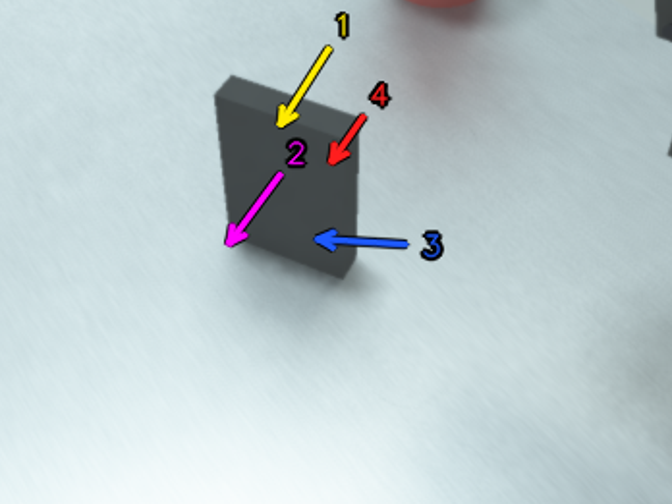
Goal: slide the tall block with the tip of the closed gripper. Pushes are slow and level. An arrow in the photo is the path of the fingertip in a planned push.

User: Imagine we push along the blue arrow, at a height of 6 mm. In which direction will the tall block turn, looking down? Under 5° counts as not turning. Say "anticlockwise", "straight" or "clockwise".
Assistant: clockwise
